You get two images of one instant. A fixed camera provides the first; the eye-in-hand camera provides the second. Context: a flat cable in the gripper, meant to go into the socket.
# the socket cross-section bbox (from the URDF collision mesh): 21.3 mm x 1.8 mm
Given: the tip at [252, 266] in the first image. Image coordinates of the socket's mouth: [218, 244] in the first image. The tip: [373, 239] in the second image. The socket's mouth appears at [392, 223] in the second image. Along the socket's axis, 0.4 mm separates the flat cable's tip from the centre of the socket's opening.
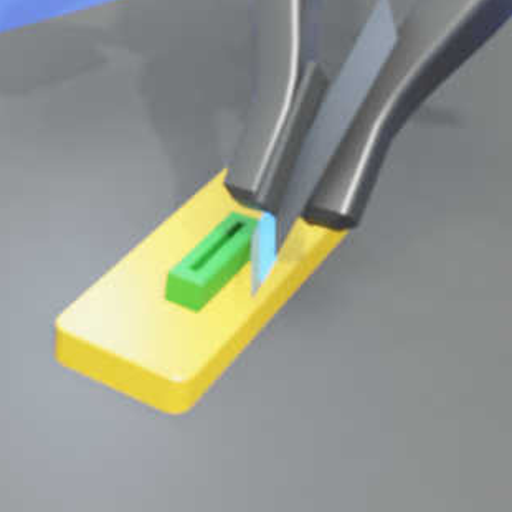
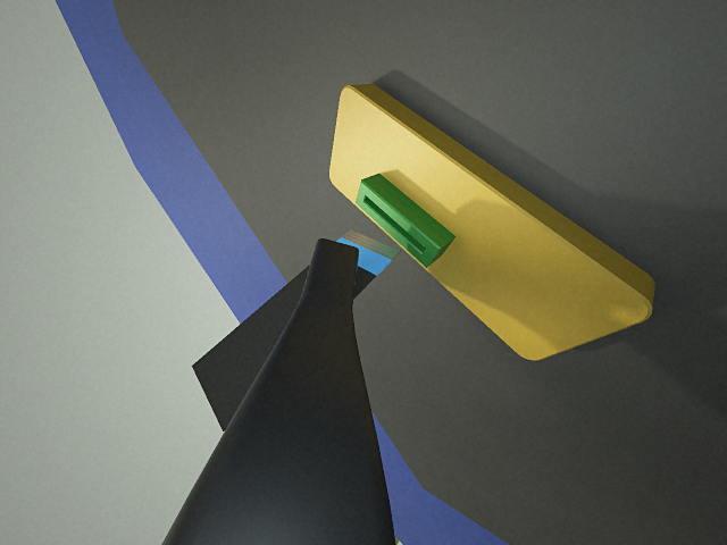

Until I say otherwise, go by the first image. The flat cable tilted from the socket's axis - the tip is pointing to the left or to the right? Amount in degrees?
Left, 15°

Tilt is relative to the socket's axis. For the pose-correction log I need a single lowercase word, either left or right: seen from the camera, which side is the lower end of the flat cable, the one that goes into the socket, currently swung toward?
left

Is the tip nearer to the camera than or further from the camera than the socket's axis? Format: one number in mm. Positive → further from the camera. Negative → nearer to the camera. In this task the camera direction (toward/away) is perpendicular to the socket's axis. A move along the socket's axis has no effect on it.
-6.4

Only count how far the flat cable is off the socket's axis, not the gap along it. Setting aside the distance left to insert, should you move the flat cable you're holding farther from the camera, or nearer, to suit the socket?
Farther

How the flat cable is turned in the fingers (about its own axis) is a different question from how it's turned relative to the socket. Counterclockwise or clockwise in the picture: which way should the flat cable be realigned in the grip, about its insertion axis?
clockwise

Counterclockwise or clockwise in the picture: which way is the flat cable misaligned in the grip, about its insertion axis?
counterclockwise

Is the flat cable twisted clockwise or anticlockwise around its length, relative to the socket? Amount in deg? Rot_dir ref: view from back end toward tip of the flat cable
Anticlockwise, 26°

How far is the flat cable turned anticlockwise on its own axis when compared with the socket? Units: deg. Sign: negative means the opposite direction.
26
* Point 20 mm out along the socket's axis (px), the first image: [232, 156]
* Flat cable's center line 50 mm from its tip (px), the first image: [381, 31]
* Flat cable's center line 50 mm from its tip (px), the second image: [219, 382]
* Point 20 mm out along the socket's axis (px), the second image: [332, 257]
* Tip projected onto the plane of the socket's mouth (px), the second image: [374, 239]
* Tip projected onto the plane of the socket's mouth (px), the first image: [252, 267]

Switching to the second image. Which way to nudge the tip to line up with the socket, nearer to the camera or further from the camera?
Nearer
